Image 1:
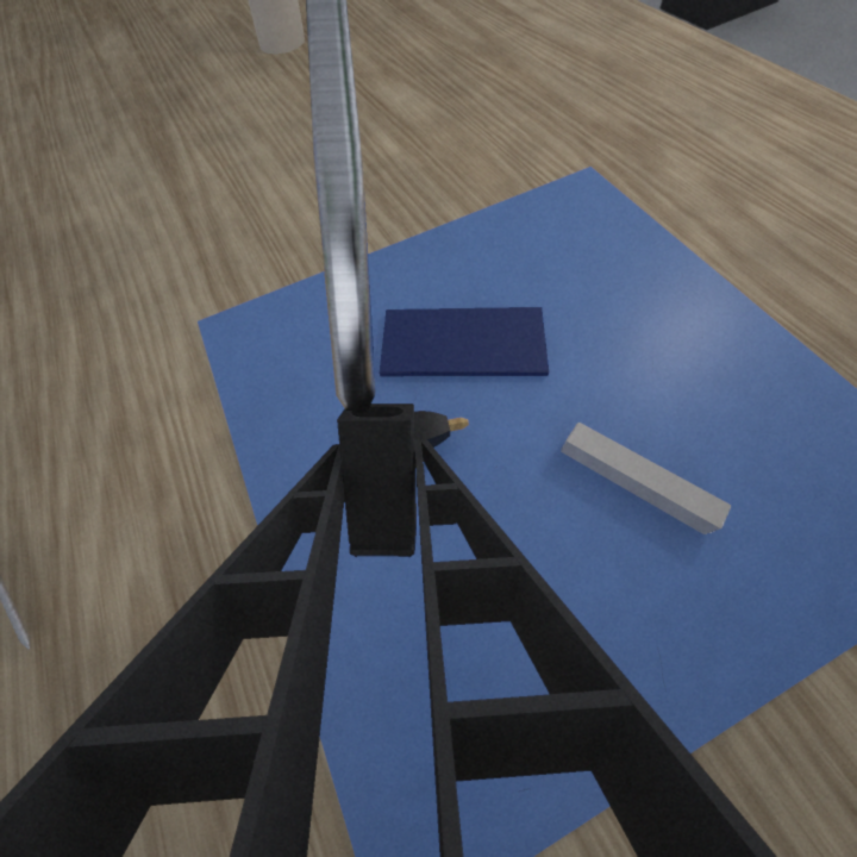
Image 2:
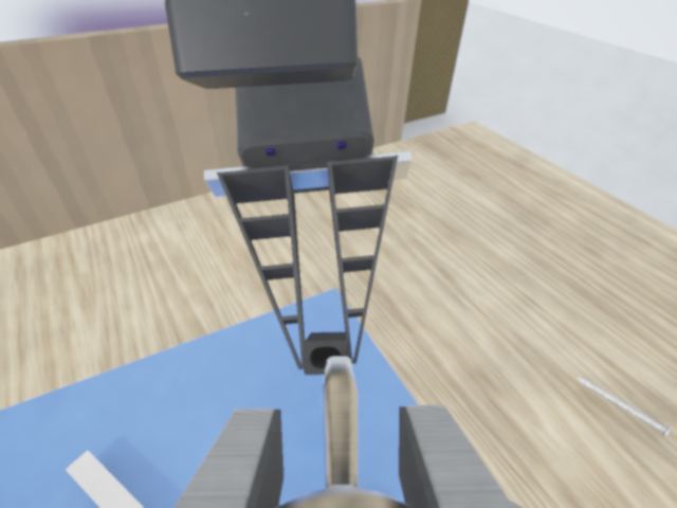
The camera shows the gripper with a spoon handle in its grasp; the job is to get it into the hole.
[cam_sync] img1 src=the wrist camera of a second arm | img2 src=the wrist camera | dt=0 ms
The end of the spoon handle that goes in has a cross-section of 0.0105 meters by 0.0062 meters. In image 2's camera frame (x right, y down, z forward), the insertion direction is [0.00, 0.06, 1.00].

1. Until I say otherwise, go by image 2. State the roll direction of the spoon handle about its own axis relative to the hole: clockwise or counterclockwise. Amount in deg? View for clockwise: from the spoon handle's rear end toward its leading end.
0°
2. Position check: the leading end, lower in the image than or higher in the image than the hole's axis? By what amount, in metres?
Lower, 0.0020 m
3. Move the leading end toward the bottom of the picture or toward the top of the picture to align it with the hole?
Up
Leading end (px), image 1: (357, 408)
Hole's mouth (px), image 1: (377, 411)
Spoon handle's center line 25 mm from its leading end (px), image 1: (349, 309)
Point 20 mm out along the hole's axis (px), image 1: (372, 332)
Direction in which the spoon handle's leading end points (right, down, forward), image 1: [0.01, 0.93, 0.36]
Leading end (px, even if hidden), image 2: (339, 362)
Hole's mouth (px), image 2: (325, 357)
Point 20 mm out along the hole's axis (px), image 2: (323, 366)
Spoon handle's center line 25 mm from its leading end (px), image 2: (339, 374)
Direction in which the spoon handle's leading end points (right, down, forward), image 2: [0.00, 0.06, 1.00]
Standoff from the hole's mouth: 0.0001 m
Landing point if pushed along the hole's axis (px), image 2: (339, 362)
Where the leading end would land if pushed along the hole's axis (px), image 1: (357, 409)
